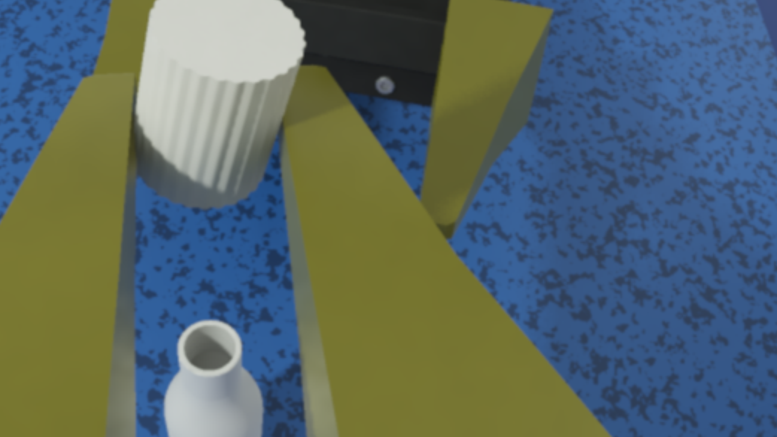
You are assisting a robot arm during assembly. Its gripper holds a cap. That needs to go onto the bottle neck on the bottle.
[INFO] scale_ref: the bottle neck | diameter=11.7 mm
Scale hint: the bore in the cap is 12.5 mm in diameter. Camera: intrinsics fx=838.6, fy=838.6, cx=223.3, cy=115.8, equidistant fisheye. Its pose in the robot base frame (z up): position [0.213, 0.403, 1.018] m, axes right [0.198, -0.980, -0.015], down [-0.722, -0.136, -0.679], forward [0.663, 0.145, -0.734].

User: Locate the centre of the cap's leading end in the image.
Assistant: (198, 154)

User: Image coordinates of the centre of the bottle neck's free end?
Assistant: (209, 347)

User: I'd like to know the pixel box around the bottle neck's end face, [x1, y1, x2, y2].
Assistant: [177, 319, 241, 376]

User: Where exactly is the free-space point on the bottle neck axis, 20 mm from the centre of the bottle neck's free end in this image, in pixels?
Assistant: (206, 292)

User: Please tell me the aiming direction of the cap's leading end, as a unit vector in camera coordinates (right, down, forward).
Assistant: [-0.17, 0.69, 0.71]

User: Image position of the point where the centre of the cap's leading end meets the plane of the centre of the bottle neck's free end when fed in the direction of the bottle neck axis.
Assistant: (209, 338)

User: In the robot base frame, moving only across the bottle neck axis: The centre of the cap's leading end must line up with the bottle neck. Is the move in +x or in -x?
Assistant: -x

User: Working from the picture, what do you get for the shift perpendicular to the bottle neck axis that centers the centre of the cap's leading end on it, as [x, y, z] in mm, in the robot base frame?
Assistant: [-1.8, -0.4, 0.0]

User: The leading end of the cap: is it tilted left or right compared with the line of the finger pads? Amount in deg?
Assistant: 11 deg left

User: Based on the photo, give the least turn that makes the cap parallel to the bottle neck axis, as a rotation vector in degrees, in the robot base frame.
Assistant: [-10, -4, 0]

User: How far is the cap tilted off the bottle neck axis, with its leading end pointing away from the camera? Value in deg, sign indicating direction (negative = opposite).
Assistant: -1

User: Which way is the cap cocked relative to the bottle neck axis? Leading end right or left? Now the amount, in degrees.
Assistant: 11 deg left

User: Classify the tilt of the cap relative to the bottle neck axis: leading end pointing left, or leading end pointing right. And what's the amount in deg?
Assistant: 11 deg left

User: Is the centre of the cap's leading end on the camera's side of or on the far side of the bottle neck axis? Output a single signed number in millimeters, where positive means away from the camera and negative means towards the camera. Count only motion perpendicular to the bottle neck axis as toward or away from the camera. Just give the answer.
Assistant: 1.8

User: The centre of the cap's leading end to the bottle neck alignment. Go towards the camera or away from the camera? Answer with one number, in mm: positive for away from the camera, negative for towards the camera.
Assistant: -1.8
